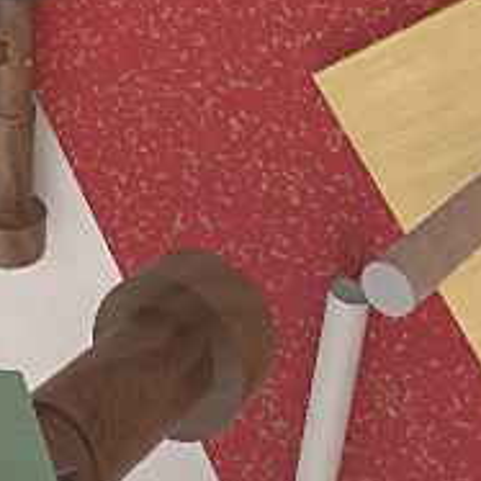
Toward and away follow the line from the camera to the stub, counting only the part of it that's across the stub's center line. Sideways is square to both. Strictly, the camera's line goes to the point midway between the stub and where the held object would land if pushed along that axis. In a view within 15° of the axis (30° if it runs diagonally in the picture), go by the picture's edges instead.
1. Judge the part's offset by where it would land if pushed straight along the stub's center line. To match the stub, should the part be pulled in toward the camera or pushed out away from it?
Pulled in
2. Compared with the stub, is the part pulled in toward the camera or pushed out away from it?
Pushed out
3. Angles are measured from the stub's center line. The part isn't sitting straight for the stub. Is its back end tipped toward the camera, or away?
Toward
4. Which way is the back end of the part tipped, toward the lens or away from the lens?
Toward the lens
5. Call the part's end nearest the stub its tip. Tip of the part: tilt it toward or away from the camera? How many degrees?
Toward, 12°
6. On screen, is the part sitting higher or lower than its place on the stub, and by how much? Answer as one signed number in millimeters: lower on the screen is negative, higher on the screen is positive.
+8.1 mm
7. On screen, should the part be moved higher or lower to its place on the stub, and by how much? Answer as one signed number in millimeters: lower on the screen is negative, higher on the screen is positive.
-8.1 mm
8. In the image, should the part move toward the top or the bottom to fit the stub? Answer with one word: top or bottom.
bottom
